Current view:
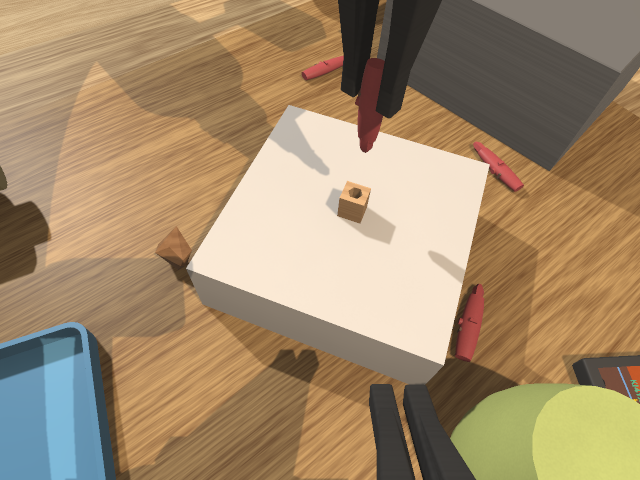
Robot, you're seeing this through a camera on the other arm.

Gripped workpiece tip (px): (365, 150)
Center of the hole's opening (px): (355, 193)
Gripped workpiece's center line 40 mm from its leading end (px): (377, 67)
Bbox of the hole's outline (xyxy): [348, 187, 362, 198]
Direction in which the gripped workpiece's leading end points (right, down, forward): [-0.01, 0.51, 0.86]
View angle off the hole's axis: 39°
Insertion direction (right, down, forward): [-0.04, 0.53, 0.85]
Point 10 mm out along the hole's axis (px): (358, 178)
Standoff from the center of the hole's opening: 21.0 mm
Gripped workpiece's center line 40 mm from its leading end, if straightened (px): (380, 65)
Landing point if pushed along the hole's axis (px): (359, 183)
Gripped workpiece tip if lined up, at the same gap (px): (361, 160)
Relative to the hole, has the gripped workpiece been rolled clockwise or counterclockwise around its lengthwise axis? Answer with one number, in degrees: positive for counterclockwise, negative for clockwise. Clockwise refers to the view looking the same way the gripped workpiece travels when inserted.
-6
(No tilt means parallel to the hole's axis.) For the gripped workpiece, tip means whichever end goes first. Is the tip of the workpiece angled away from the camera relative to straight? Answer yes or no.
yes
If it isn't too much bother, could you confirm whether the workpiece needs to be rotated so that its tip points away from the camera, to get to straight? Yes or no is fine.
No
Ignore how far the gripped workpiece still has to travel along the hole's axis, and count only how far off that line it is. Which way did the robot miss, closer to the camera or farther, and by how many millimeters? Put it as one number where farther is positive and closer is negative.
+5.9 mm
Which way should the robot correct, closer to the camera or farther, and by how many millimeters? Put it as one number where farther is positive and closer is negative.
-5.9 mm
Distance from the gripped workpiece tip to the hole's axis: 5.9 mm
